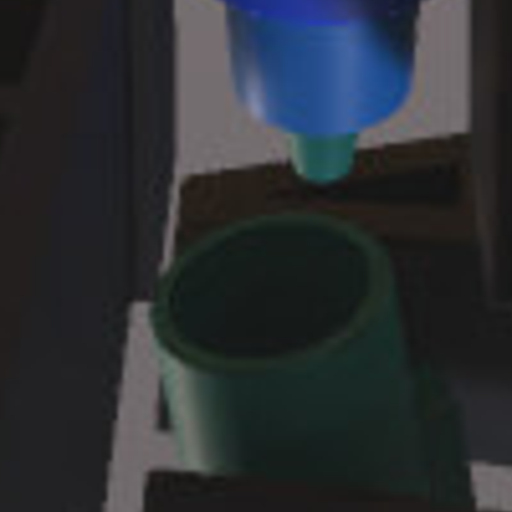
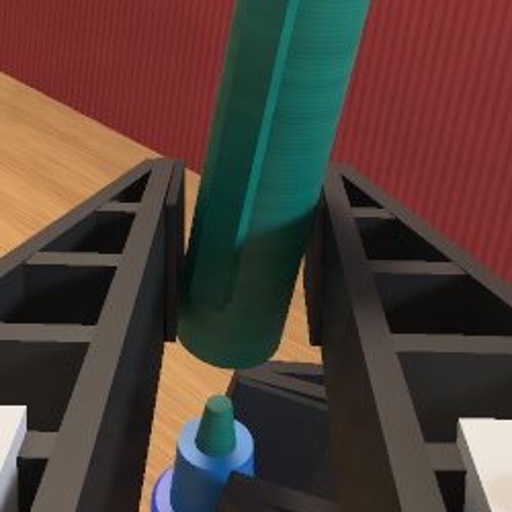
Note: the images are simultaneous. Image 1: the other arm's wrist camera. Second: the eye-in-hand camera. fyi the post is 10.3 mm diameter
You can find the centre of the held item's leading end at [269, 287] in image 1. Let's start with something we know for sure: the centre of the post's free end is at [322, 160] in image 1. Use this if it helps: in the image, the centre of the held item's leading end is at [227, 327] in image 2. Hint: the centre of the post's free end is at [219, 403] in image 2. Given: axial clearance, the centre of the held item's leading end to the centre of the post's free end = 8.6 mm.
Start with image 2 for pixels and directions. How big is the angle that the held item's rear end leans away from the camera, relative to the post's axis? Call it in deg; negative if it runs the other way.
-9
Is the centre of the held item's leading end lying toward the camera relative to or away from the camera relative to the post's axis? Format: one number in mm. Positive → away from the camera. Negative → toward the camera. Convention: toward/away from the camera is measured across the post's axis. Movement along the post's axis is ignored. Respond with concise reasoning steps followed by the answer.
Image 2: leading end at [227, 327], post at [219, 403]
Image 1: leading end at [269, 287], post at [322, 160]
Let g be the gap along the axis, d the offset away from image 2's camera, and s the offset to the right in image 2
s ≈ 0.2 mm
In image 2 it looks 8.4 mm out along the axis: 0.77 g + 0.64 d = 8.4
In image 1 it looks -2.8 mm across the axis (right is positive): -1.0 d - 0.01 s = -2.8
Solving: g = 8.6 mm, d = 2.8 mm
Answer: 2.8
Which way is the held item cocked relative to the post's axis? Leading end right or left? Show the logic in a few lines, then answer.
Leading end at [227, 327]
30 mm back along its center line: [274, 121]
If it were straight, that would be at [247, 98]
The difference has a component of 27.6 px right
At about 9.11 px/mm, that's 27.6 / 9.11 = 3.0 mm
Its rear end leans asin(3.0 / 30) = 6° that way, so its leading end points left
Answer: left
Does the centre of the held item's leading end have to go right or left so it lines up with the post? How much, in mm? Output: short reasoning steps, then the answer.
Leading end at [227, 327], post at [219, 403]
Gap along the axis ≈ 8.6 mm
Pushed straight on, it lands at [221, 387]
Its miss has a component of 1.3 px right
Scale that way ≈ 8.18 px/mm
Offset = 1.3 / 8.18 = 0.2 mm
Answer: left, 0.2 mm
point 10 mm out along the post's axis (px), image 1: [322, 306]
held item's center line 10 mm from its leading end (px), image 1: [299, 437]
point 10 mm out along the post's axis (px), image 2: [225, 332]
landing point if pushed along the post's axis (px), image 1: [267, 162]
